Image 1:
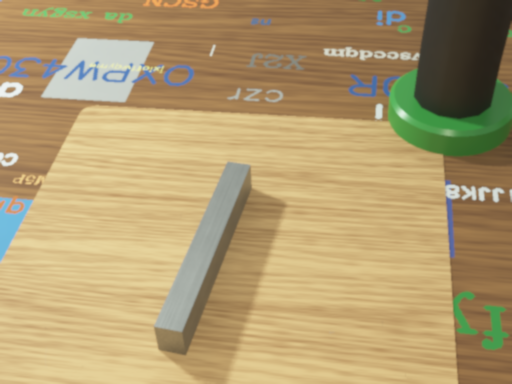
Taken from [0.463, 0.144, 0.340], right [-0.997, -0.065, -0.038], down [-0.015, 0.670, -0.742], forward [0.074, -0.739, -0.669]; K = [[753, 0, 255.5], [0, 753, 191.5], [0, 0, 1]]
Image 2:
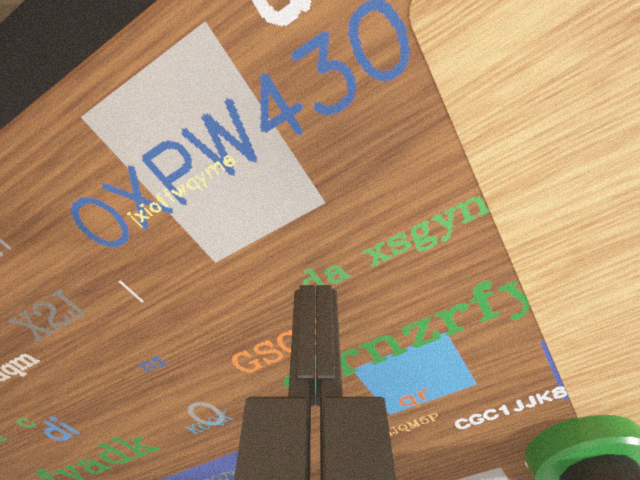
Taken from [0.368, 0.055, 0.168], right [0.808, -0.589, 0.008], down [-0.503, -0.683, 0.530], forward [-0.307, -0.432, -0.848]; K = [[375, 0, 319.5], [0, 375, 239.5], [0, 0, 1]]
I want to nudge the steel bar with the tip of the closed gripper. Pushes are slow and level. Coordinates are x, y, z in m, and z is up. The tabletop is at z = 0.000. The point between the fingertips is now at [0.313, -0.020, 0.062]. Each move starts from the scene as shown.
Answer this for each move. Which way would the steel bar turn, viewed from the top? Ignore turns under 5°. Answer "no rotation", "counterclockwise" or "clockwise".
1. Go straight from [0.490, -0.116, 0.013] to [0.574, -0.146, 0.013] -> clockwise
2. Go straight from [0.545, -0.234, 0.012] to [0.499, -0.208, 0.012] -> clockwise
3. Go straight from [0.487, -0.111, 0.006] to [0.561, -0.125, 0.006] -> clockwise
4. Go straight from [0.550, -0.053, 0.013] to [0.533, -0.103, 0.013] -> no rotation
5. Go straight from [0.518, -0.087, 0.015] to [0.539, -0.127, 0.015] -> clockwise
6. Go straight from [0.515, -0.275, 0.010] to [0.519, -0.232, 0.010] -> no rotation
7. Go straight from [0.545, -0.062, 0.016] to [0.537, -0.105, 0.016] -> no rotation
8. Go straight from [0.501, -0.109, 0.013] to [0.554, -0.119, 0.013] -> clockwise
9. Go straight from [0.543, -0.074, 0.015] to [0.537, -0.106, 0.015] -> no rotation
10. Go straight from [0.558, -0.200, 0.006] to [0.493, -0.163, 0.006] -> clockwise
